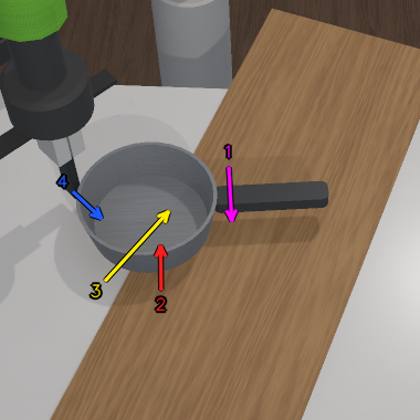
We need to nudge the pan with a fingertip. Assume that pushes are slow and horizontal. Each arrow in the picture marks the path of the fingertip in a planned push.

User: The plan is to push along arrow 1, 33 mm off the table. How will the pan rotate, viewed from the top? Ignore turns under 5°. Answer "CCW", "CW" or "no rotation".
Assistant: CW
